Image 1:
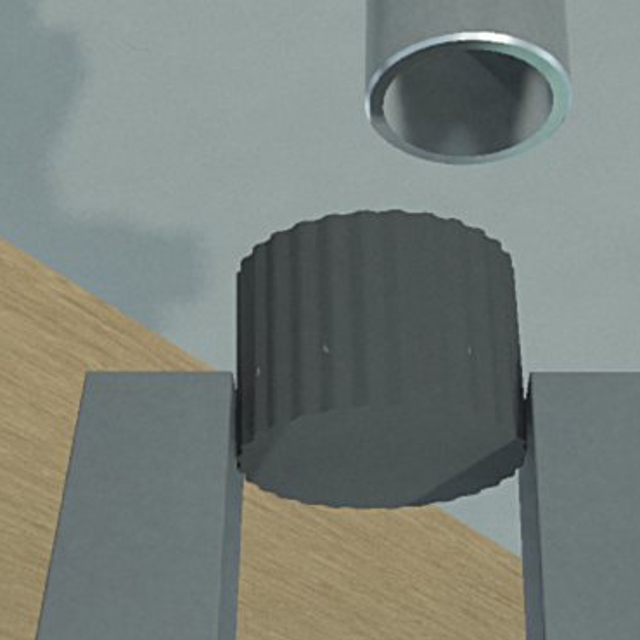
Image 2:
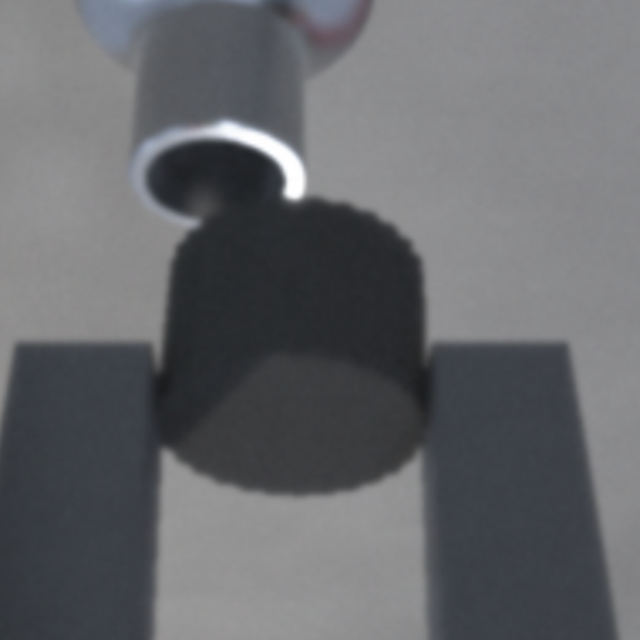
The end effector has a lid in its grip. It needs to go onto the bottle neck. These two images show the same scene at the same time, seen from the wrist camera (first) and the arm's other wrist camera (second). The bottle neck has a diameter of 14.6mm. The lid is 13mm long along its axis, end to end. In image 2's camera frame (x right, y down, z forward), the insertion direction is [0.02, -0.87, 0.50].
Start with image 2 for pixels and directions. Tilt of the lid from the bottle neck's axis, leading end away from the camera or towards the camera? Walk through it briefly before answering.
Leading end at (297, 277)
10 mm back along its center line: (292, 389)
If it were straight, that would be at (297, 395)
The difference has a component of 5.3 px towards the camera
At about 6.64 px/mm, that's 5.3 / 6.64 = 0.8 mm
Its tail end leans asin(0.8 / 10) = 5° that way, so its leading end points away from the camera
Final answer: Away

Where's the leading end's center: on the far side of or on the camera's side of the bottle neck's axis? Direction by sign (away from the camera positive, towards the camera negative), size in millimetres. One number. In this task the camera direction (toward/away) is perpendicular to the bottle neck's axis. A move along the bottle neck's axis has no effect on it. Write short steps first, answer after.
Image 2: leading end at (297, 277), bottle neck at (216, 181)
Image 1: leading end at (374, 279), bottle neck at (468, 105)
Let g be the gap along the axis, d the offset away from image 2's camera, and s the offset to the right in image 2
s ≈ 6.4 mm
In image 2 it looks 7.0 mm out along the axis: 0.8 g + 0.59 d - 0.02 s = 7.0
In image 1 it looks 11.5 mm out along the axis: 0.78 g - 0.62 d - 0.06 s = 11.5
Solving: g = 12.0 mm, d = -4.1 mm
Final answer: -4.1

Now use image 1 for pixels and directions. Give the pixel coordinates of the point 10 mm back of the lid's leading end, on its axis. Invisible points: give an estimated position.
(380, 412)

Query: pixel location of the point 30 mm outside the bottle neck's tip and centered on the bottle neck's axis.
(480, 495)

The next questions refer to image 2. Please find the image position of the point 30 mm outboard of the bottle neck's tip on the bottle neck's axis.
(205, 519)

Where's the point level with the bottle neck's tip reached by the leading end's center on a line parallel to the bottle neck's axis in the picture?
(296, 151)

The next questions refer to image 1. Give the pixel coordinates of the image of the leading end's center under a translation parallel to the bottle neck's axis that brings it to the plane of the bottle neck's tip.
(375, 140)
